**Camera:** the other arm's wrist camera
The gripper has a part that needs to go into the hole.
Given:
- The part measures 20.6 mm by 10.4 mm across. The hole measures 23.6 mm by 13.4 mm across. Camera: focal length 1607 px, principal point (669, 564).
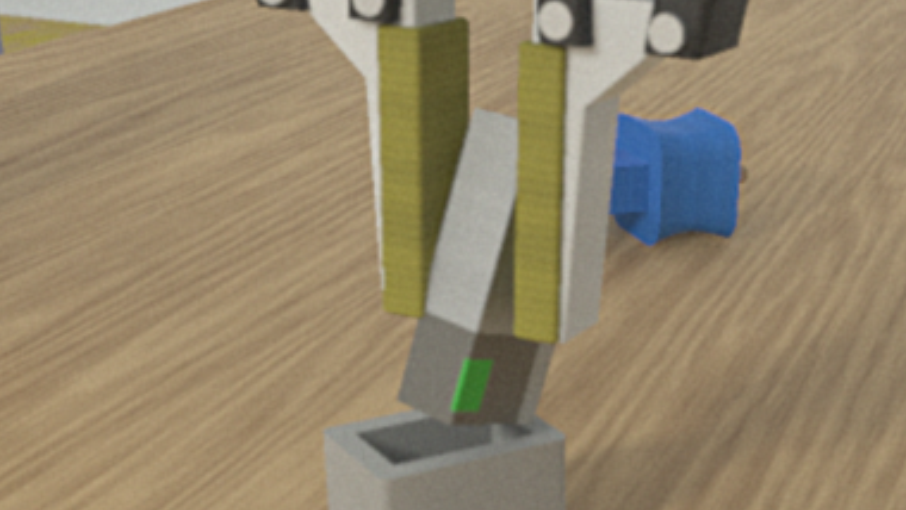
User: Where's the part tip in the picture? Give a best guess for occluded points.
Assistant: (466, 412)

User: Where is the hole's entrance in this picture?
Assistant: (445, 433)

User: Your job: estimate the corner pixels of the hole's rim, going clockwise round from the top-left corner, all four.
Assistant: (354, 433), (492, 404), (534, 433), (393, 465)

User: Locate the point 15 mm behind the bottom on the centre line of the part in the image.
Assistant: (493, 316)

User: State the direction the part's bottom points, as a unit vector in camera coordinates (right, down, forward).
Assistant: [-0.30, 0.92, 0.27]

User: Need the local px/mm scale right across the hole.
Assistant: 6.7

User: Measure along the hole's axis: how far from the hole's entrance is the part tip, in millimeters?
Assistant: 4 mm

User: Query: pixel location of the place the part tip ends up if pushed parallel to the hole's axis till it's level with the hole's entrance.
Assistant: (466, 438)

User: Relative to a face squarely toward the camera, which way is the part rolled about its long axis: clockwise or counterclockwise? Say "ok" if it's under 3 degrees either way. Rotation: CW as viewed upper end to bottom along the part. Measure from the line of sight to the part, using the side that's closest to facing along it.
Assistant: Clockwise

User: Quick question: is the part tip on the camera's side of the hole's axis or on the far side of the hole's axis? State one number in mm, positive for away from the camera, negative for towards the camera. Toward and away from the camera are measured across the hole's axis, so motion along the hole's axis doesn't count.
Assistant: -2

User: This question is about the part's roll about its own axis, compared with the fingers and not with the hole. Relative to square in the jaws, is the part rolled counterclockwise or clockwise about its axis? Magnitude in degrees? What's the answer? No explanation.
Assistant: 10 degrees clockwise

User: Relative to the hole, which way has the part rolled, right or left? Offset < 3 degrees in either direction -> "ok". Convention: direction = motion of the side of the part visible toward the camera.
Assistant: Right

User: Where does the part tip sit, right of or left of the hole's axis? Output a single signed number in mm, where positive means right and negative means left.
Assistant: 3

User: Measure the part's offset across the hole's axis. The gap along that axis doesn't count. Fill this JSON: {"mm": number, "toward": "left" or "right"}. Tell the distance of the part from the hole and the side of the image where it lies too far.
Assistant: {"mm": 3, "toward": "right"}

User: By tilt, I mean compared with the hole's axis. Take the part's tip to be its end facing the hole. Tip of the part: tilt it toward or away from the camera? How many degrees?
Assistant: Away, 10°

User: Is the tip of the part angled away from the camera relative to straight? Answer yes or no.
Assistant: no

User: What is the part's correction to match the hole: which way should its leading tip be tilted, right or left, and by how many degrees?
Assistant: Right, 16 degrees

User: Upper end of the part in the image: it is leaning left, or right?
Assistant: right
